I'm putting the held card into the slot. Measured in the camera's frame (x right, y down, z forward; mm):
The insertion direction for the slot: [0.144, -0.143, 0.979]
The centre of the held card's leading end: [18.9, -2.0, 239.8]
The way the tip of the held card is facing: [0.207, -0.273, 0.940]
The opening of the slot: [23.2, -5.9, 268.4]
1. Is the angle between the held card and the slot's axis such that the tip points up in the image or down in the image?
up
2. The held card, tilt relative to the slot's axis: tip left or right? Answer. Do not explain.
right
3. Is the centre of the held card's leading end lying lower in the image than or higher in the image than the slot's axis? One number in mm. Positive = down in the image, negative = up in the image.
-0.2
